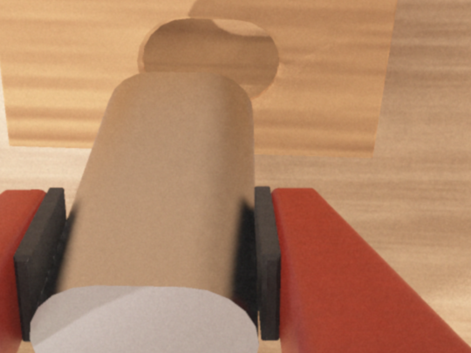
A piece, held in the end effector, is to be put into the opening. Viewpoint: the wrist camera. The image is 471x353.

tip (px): x=180, y=114
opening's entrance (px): x=210, y=64
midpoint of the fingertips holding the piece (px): x=160, y=223
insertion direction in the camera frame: [0.01, -0.46, 0.89]
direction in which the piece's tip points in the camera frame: [0.04, -0.48, 0.88]
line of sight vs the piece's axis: 30°
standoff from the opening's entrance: 16.5 mm
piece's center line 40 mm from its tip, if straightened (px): x=158, y=315
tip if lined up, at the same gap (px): x=209, y=111
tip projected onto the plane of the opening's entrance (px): x=185, y=67

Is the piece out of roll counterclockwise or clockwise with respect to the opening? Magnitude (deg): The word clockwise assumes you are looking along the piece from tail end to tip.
counterclockwise, 2°

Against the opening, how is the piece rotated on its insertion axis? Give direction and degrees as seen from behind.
Anticlockwise 2°

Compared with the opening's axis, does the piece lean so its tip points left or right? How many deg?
right, 1°

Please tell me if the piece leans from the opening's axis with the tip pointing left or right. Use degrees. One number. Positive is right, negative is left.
1

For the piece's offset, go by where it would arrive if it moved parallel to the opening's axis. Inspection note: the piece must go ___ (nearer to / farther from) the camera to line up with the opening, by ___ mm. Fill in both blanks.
Nearer to, 0.9 mm

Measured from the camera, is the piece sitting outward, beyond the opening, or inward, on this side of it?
Outward

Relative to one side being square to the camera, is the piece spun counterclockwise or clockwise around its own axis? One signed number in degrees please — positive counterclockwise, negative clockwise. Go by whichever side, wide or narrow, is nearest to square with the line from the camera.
10

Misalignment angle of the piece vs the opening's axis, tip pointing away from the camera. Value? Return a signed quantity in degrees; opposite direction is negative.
-1
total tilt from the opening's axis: 2°
